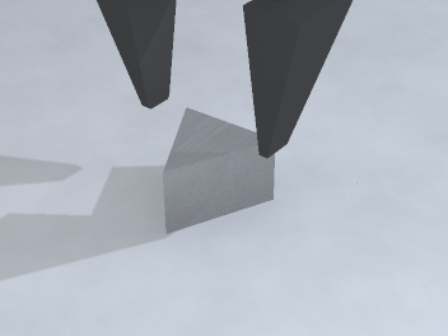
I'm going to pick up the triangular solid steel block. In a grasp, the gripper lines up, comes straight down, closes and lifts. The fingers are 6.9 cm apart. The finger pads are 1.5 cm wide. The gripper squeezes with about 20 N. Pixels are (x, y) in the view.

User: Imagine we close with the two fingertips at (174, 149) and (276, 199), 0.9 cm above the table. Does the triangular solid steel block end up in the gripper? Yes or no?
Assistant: Yes
